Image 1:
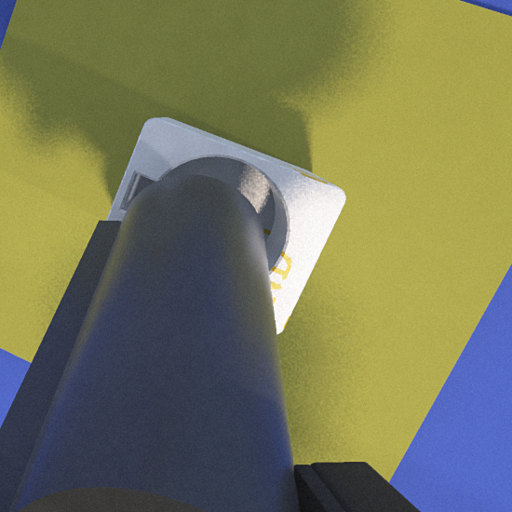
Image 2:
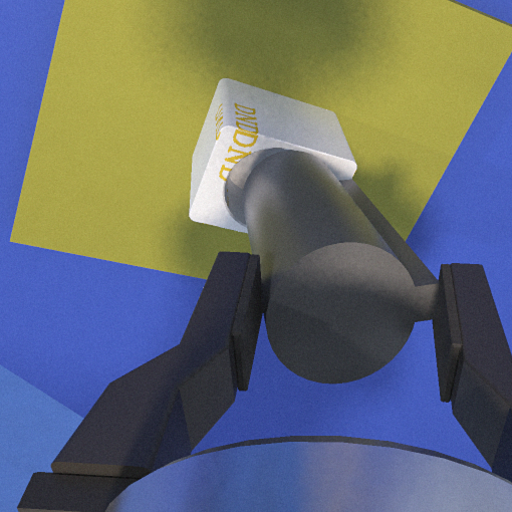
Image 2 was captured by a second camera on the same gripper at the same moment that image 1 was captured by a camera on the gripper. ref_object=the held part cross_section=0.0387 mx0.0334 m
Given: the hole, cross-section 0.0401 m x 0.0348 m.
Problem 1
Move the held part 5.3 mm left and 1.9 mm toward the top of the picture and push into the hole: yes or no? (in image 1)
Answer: No. That move goes the wrong way. Swing the held part's tail end 15.4° toward the top of the picture, pivoting on its leading end. Twist it 22.4° clockwise, as seen from its tail end. Shift the held part 5.3 mm right and 1.9 mm toward the top of the picture. Then push it straight in.
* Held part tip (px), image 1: [190, 239]
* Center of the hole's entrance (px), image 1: [213, 226]
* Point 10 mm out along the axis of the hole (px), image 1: [213, 235]
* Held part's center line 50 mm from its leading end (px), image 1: [171, 387]
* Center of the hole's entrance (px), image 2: [273, 191]
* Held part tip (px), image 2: [290, 197]
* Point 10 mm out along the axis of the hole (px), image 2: [276, 207]
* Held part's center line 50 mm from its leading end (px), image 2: [316, 255]
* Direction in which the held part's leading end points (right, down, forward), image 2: [-0.22, -0.23, 0.95]
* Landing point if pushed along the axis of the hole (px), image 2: [288, 186]
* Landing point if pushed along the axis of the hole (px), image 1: [191, 233]
